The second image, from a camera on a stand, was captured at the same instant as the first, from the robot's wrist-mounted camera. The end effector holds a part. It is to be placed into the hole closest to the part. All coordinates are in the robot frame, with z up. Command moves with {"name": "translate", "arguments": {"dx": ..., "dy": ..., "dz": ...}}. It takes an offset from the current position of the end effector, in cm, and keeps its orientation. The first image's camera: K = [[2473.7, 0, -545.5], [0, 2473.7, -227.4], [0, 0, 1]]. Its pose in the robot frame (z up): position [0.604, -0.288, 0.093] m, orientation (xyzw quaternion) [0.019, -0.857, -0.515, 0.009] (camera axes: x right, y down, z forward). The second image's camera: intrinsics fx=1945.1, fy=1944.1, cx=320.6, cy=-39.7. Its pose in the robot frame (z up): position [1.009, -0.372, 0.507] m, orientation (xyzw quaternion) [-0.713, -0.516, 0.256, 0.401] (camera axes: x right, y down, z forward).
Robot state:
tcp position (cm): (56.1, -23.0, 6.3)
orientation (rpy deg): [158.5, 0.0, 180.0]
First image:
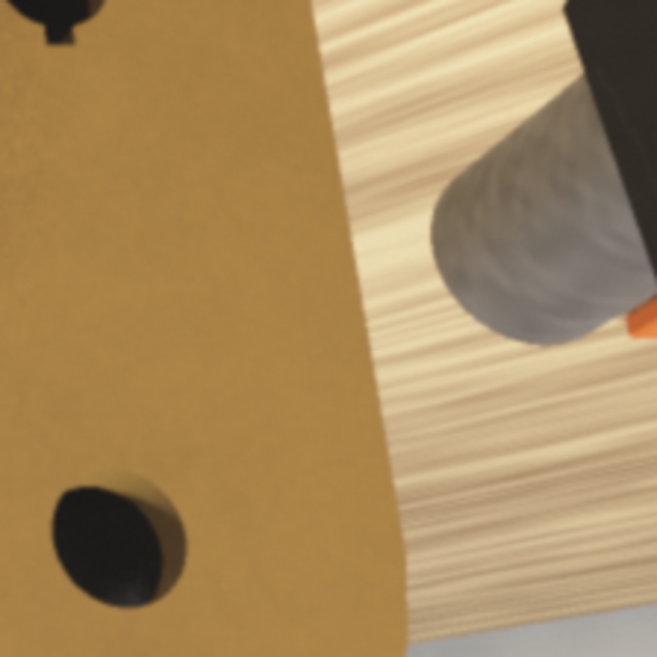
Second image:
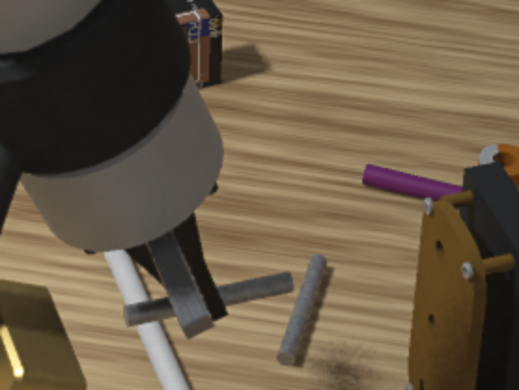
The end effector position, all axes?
(56.1, -23.0, 6.3)
